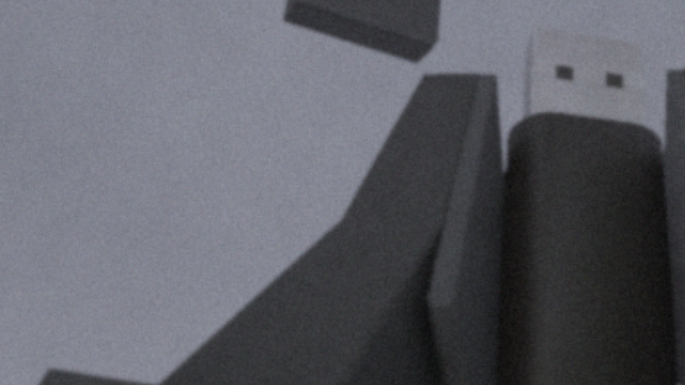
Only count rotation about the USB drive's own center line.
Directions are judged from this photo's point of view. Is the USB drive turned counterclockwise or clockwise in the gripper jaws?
clockwise

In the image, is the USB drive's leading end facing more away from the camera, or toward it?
away
